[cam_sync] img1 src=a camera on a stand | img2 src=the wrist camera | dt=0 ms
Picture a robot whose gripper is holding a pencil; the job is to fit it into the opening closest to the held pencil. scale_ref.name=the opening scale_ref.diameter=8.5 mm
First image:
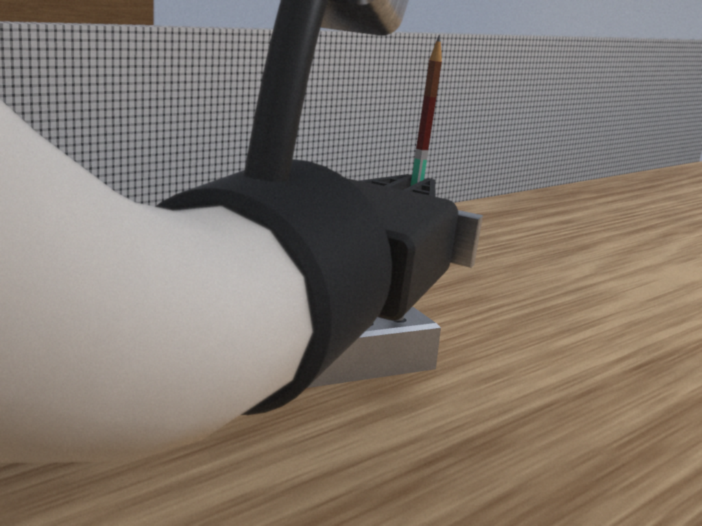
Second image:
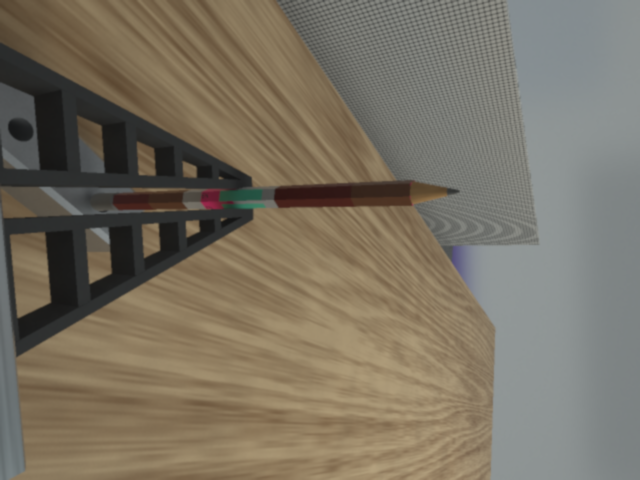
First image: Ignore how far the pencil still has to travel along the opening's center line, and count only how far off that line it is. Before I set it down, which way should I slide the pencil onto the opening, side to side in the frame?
Right
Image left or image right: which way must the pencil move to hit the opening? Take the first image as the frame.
Image right
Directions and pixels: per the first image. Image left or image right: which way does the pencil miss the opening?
Image left
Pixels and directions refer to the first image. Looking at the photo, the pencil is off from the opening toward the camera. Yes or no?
Yes
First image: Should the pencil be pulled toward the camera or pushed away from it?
pushed
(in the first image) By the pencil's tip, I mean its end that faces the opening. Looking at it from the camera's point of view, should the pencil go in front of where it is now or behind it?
behind
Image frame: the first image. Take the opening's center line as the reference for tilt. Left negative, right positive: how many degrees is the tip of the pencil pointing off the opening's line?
-2°
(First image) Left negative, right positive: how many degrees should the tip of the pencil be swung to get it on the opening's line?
2°
